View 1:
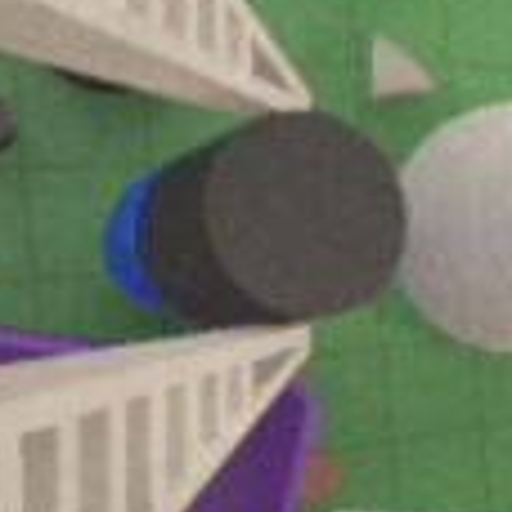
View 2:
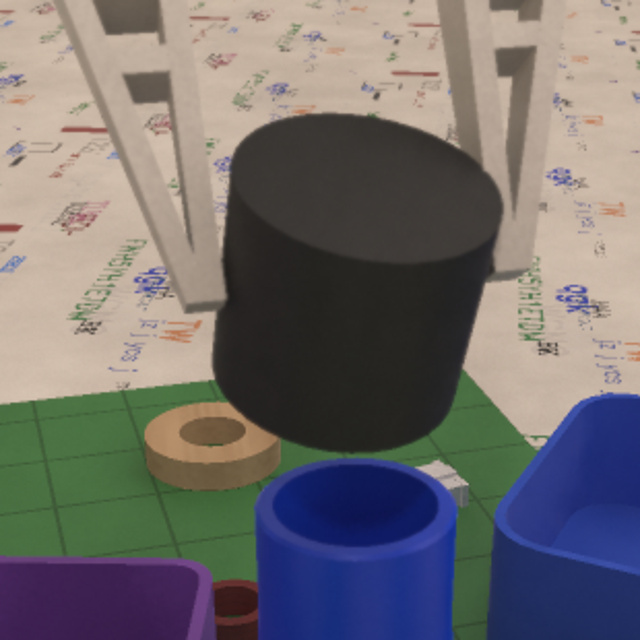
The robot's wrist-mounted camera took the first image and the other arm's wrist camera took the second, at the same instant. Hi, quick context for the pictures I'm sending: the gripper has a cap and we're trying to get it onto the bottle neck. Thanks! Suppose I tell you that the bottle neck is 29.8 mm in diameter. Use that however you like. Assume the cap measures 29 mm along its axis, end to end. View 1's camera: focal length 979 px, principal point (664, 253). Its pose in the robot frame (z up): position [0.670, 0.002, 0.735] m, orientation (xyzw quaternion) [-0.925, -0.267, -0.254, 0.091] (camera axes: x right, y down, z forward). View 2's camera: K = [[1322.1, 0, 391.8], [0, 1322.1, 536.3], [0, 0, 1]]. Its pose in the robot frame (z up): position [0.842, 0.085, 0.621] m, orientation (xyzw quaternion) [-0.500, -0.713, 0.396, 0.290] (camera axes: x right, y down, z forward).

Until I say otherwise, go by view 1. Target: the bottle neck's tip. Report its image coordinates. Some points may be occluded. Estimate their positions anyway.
(213, 226)
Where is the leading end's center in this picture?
(234, 238)
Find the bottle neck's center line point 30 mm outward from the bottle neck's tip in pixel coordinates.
(235, 216)
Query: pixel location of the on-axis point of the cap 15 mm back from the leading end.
(272, 225)
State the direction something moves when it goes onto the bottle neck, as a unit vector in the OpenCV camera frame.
[-0.52, 0.03, 0.85]
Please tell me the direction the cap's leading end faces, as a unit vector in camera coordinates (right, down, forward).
[-0.72, 0.13, 0.68]
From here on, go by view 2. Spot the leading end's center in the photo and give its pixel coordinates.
(334, 372)
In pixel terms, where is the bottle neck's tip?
(355, 503)
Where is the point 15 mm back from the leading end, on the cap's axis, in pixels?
(351, 281)
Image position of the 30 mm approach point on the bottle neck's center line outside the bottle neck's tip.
(356, 310)
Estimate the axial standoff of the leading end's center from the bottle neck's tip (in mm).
22
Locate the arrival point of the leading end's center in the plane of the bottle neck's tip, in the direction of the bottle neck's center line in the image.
(335, 508)
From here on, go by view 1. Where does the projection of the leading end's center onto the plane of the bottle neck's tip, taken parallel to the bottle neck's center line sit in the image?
(219, 243)
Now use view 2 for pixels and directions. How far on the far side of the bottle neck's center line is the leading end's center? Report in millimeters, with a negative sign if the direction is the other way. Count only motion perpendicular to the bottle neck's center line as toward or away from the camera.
-2
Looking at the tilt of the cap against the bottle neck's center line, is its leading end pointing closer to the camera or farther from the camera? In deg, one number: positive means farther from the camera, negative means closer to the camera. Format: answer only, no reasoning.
14
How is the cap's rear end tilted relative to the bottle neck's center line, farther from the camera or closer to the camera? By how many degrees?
14° closer
